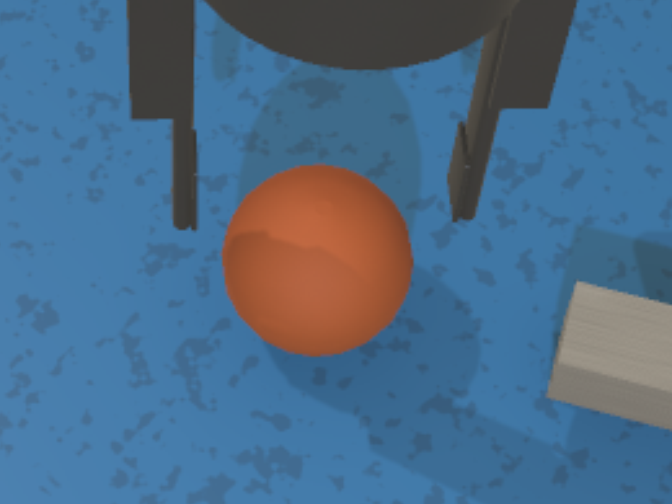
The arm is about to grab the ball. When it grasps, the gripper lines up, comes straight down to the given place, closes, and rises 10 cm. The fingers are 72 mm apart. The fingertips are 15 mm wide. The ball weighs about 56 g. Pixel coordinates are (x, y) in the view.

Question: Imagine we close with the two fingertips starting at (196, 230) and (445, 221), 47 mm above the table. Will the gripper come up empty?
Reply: Yes.
